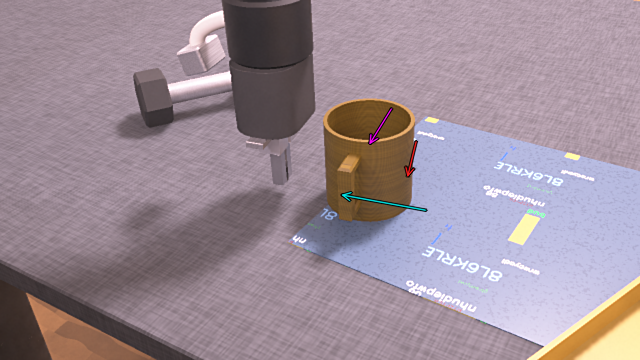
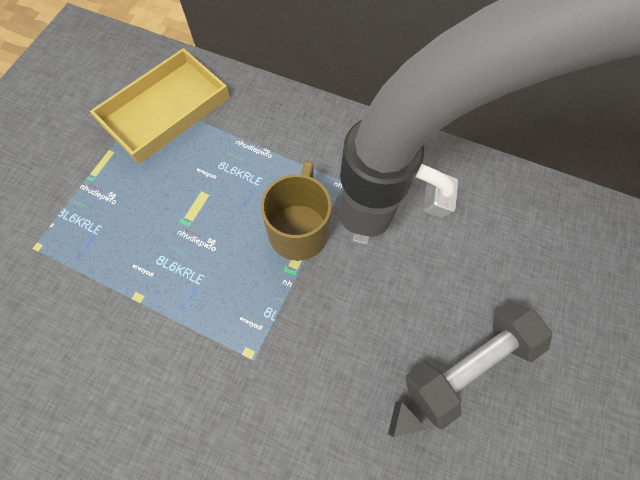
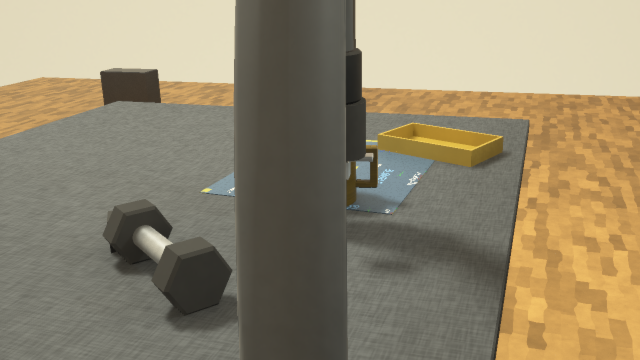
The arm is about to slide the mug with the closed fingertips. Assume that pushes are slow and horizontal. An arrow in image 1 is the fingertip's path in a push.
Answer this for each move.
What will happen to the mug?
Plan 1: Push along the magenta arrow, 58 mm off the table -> It slides along with almost no turn.
